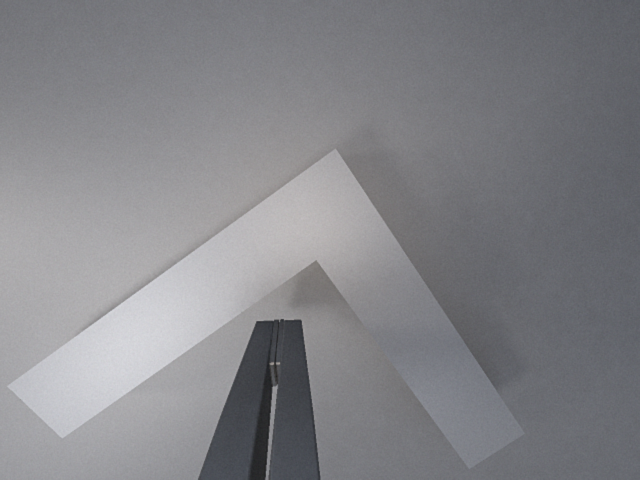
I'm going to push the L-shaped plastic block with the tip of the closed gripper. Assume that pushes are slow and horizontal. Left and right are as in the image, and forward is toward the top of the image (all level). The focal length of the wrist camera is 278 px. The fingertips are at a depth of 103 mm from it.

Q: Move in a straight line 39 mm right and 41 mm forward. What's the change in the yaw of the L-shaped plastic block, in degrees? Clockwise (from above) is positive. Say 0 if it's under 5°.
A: 0
